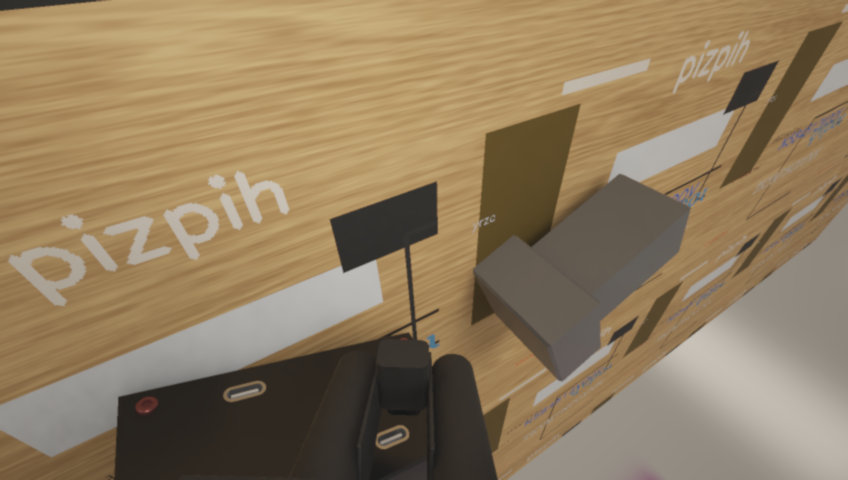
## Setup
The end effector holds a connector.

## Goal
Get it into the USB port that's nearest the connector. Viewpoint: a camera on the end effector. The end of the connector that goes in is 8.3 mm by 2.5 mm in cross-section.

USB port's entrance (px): (392, 436)
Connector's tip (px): (404, 410)
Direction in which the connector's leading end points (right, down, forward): [-0.03, 0.79, 0.62]
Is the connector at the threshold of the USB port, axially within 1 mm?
No
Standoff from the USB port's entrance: 11 mm
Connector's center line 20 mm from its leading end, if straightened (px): (427, 356)
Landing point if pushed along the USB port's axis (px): (392, 437)
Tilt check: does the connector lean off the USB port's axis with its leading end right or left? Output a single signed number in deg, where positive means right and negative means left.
12
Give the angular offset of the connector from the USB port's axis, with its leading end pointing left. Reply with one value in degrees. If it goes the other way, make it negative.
-12
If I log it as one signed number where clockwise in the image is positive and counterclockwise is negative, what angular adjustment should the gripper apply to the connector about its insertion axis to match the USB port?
-32°
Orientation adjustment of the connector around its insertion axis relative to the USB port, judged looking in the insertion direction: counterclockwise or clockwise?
counterclockwise
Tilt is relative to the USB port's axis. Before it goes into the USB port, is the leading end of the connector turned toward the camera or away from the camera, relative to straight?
away
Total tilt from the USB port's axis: 18°
